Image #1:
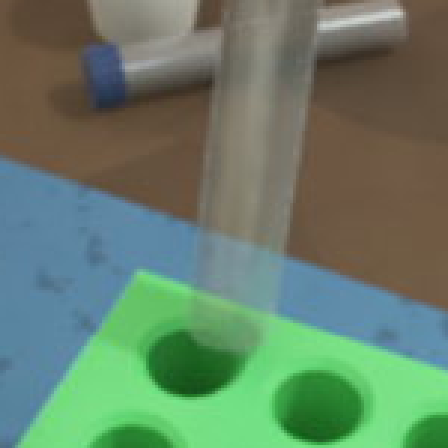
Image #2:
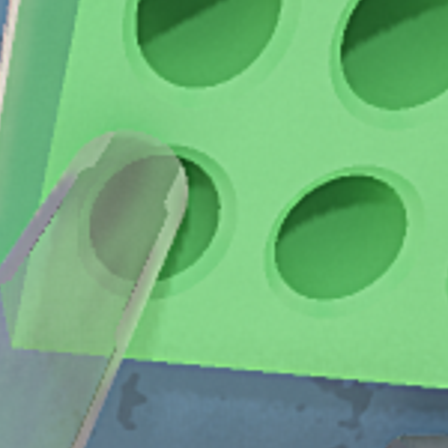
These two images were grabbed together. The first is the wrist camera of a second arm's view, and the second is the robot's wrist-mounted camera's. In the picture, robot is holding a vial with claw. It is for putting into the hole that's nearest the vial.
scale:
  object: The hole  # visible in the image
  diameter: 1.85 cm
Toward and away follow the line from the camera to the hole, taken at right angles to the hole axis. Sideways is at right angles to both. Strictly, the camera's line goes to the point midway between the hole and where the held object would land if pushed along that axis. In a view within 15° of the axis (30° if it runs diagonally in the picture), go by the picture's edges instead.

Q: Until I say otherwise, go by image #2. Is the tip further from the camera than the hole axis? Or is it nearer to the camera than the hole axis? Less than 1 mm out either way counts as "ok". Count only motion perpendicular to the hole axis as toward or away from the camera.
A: Nearer
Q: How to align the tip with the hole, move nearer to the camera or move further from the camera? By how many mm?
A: Further, 8 mm
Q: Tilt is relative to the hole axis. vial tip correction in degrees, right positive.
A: -17
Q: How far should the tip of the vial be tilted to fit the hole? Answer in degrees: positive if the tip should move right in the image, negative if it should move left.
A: -17°
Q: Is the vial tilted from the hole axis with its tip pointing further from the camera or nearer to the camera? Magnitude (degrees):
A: Further, 11 degrees
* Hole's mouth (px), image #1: (191, 356)
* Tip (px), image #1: (227, 333)
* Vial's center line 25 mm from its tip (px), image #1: (243, 221)
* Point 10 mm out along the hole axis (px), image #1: (190, 323)
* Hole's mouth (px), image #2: (156, 226)
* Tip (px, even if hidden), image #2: (125, 192)
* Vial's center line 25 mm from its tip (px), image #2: (87, 262)
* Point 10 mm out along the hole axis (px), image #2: (170, 254)
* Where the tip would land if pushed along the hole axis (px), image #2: (121, 184)
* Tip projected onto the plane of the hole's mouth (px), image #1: (227, 342)
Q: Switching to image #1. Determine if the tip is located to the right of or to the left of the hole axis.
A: Right
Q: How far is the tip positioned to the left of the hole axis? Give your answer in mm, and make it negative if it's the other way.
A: -7
